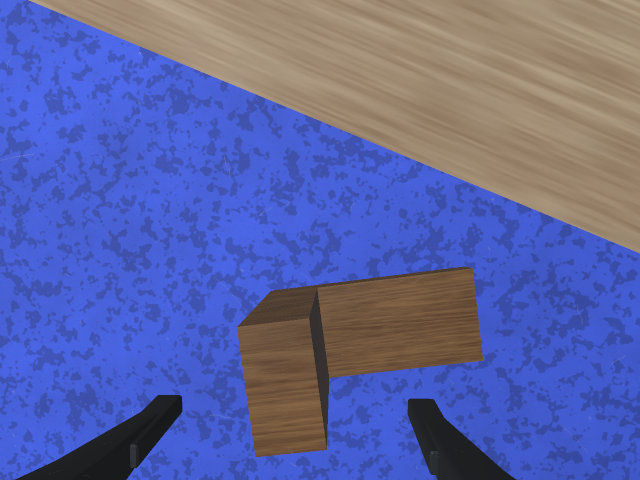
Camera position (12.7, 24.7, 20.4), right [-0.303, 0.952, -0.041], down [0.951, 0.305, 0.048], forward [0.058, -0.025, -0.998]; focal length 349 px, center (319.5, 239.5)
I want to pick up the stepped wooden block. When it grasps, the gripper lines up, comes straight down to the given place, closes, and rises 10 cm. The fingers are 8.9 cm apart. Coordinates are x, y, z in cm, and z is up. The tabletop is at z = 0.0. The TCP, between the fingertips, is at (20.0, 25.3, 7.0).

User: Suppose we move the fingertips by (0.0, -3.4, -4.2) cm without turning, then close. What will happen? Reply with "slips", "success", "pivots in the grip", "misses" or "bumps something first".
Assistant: success

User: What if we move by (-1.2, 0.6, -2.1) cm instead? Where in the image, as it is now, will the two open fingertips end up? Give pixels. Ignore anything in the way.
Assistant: (223, 359) and (420, 361)

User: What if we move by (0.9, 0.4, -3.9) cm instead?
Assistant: (219, 383) and (394, 385)

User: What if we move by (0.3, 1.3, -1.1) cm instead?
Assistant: (219, 406) and (428, 409)

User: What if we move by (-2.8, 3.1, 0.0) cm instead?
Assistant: (278, 362) and (510, 364)

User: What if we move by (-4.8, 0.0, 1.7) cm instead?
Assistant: (200, 300) and (464, 301)

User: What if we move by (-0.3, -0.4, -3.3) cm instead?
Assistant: (206, 361) and (387, 363)

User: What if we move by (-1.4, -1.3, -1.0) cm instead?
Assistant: (174, 352) and (383, 354)

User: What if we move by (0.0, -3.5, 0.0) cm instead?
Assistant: (101, 376) and (322, 379)
